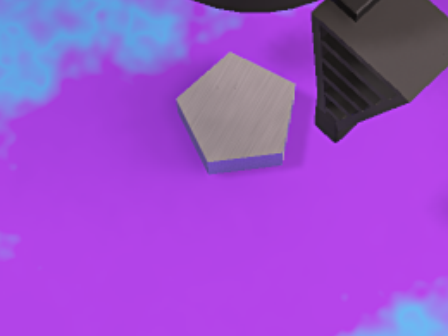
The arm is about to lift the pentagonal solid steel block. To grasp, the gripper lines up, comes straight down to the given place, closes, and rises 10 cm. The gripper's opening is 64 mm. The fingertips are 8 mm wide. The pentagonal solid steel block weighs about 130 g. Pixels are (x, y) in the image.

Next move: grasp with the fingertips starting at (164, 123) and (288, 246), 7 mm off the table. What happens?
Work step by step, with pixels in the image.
Way in: clear.
The fingers overlap it by 6 mm from their tips.
They only catch its edge, so the first finger pushes it aside.
Answer: A finger catches its edge, and pushes it aside.
